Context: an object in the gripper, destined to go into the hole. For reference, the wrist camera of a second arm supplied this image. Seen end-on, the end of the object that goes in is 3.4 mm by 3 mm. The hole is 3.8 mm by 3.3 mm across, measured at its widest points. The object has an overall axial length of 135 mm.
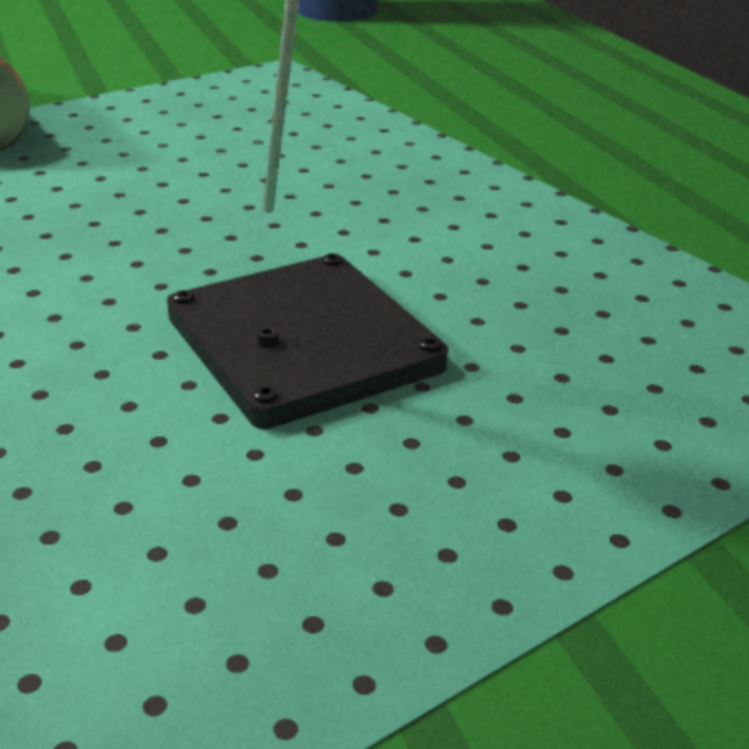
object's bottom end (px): (267, 210)
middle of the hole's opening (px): (267, 331)
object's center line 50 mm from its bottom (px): (288, 33)
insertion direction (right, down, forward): [-0.01, 0.79, 0.62]
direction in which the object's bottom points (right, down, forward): [-0.14, 0.80, 0.59]
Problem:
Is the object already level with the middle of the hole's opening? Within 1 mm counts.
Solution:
no
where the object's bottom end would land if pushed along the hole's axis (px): (270, 326)
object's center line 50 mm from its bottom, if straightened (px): (262, 32)
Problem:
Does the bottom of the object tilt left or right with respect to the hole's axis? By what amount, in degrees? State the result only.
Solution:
left, 8 deg
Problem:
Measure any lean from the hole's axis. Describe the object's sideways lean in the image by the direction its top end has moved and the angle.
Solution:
Right, 8°
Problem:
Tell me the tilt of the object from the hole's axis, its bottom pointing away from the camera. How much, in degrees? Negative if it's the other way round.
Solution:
-1
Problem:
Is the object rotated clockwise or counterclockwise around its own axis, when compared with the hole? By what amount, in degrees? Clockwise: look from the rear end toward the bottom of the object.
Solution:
Hard to tell from this view: probably between 11 deg clockwise and 59 deg counterclockwise. A closer look or another angle would help.
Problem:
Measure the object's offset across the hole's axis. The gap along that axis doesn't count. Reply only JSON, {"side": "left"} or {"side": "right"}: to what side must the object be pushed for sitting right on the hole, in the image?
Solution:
{"side": "left"}
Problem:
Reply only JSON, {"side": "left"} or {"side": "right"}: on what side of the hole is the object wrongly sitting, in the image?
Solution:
{"side": "right"}
